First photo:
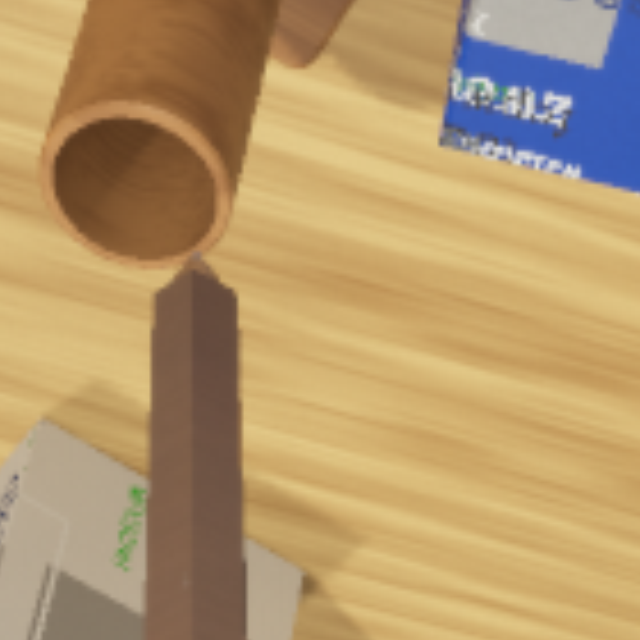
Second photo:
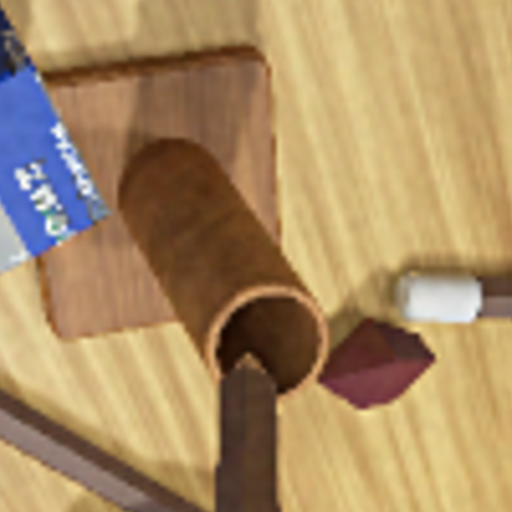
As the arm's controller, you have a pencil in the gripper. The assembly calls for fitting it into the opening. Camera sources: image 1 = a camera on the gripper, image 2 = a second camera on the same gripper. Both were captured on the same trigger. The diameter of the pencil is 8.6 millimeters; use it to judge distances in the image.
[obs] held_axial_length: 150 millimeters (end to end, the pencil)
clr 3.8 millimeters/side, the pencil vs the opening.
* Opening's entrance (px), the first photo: (135, 190)
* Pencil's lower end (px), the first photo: (196, 256)
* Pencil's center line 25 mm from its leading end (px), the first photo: (196, 388)
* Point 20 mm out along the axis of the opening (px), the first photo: (98, 328)
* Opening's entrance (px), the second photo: (269, 347)
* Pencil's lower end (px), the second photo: (248, 355)
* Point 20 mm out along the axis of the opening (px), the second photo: (310, 412)
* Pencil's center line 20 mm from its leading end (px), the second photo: (248, 425)
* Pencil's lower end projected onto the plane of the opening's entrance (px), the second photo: (224, 317)
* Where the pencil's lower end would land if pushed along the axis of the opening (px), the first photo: (216, 175)

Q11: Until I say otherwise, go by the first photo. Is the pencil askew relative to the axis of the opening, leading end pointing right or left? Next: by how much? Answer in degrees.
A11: 6° left

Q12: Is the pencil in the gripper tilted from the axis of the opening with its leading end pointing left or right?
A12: Left

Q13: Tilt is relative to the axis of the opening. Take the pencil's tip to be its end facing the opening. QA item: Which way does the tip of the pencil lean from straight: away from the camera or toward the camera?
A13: The tip leans 15° away from the camera.

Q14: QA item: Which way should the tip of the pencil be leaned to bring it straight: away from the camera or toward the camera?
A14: The tip should be leaned 15° toward the camera.

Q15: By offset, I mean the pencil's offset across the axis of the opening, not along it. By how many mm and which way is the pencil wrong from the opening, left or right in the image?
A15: 7 mm right

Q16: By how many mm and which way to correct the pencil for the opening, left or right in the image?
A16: 7 mm left

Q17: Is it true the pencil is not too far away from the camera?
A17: Yes

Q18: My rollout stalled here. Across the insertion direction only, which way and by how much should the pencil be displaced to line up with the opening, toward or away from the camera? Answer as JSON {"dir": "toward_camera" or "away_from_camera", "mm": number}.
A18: {"dir": "away_from_camera", "mm": 5}
